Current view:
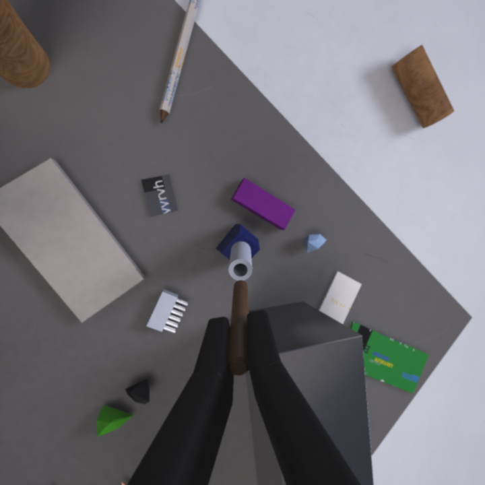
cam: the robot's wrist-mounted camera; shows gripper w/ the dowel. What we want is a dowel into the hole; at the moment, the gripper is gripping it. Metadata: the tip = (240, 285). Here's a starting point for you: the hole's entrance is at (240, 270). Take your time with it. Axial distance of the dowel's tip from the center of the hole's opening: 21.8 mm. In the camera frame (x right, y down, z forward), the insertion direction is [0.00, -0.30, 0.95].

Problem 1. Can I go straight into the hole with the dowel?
Yes. It's lined up and straight, so slide it straight in.
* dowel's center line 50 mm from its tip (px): (239, 339)
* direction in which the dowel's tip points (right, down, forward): [0.01, -0.29, 0.96]
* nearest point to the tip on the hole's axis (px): (240, 285)
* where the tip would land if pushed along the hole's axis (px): (241, 270)
